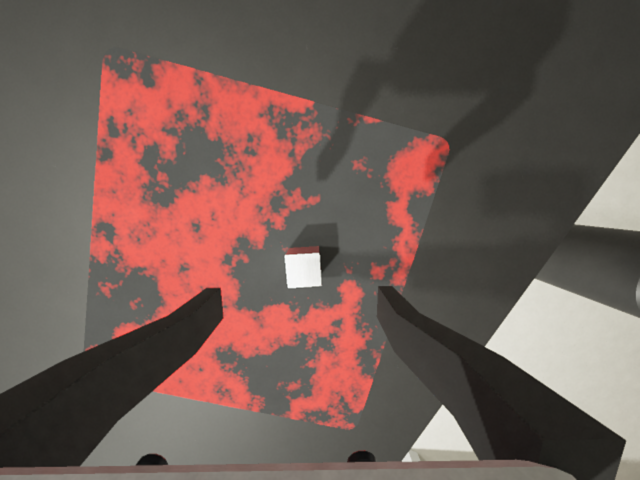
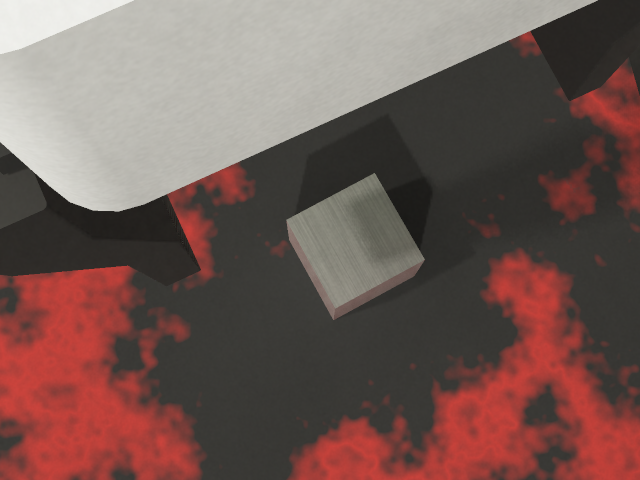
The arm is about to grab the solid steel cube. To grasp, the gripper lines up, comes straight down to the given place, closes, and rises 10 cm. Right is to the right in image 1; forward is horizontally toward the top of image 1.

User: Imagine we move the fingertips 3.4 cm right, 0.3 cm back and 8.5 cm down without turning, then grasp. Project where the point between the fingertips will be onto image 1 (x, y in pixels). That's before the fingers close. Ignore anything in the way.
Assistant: (344, 264)

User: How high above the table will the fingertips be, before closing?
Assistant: 1.5 cm

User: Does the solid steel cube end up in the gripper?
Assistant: No

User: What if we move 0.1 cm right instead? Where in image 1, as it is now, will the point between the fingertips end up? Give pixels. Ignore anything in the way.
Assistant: (301, 302)

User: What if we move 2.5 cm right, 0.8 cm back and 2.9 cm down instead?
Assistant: (339, 294)

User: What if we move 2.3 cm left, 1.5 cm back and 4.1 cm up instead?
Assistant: (234, 386)

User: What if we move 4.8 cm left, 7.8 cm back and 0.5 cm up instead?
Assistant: (221, 428)

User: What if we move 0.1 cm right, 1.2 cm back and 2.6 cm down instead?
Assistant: (304, 301)

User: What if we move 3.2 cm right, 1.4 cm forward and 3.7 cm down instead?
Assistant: (349, 260)

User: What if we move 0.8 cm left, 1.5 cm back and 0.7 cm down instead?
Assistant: (288, 320)

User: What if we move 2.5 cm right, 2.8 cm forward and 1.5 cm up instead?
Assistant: (348, 260)
